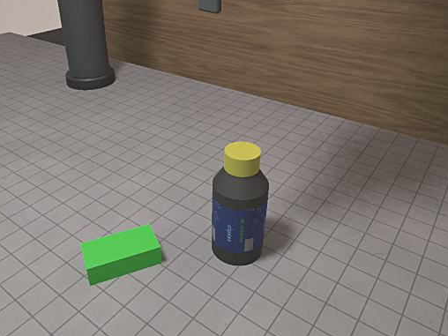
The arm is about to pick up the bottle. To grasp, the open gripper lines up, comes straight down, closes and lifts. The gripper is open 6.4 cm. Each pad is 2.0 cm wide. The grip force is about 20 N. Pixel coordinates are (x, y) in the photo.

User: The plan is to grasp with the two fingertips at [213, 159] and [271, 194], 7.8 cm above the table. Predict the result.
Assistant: It's held firmly, and lifts cleanly.
